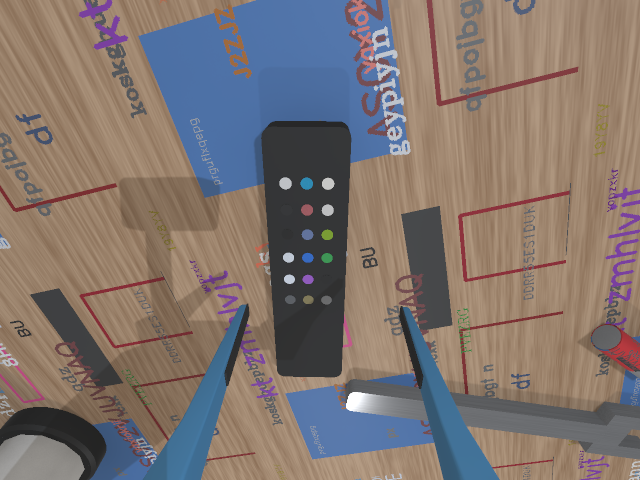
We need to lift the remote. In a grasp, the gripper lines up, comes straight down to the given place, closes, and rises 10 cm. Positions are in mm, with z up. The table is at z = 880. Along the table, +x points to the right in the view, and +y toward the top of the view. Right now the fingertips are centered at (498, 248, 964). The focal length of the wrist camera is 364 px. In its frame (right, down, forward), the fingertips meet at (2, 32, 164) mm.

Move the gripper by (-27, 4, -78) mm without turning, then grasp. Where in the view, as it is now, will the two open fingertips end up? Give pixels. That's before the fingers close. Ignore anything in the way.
(230, 228) and (336, 229)

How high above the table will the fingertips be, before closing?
6 mm

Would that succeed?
No.
